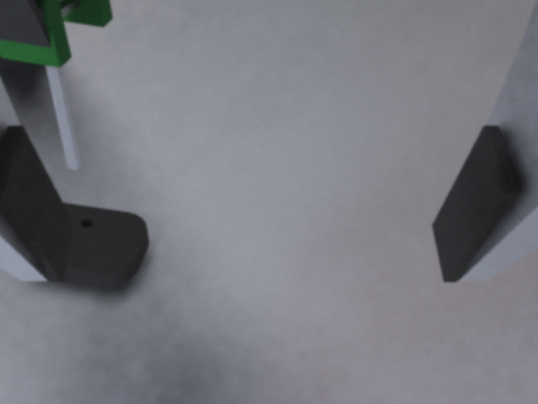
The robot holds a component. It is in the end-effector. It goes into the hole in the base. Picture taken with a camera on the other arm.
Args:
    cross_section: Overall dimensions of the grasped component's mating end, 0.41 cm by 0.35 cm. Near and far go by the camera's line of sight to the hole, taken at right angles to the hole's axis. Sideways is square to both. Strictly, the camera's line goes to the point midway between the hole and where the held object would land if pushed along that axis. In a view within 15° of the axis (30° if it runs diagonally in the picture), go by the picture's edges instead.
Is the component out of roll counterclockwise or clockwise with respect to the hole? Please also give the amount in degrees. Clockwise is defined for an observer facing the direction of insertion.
Can't tell exactly from this view: probably between 26° clockwise and 14° counterclockwise. A closer look or another angle would help.
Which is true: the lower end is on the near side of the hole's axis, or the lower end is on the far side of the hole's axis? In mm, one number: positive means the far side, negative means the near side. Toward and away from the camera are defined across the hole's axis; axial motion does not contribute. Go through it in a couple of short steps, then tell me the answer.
Lower end at (74, 167), hole at (87, 222)
Gap along the axis ≈ 24.8 mm
Pushed straight in, it lands at (89, 222)
Its miss has a component of 1.0 px to the near side
Scale that way ≈ 1.88 px/mm
Offset = 1.0 / 1.88 = 0.5 mm
Answer: -0.5
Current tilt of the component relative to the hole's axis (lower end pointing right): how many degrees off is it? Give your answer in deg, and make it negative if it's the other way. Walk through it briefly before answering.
Lower end at (74, 167)
30 mm back along its center line: (56, 79)
If it were straight, that would be at (51, 82)
The difference has a component of 5.5 px right
At about 3.68 px/mm, that's 5.5 / 3.68 = 1.5 mm
Its back end leans asin(1.5 / 30) = 3° that way, so its lower end points left
Answer: -3
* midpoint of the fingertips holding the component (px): (60, 37)
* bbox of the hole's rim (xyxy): [80, 217, 94, 226]
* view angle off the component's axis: 56°
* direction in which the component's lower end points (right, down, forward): [-0.06, 0.72, 0.69]
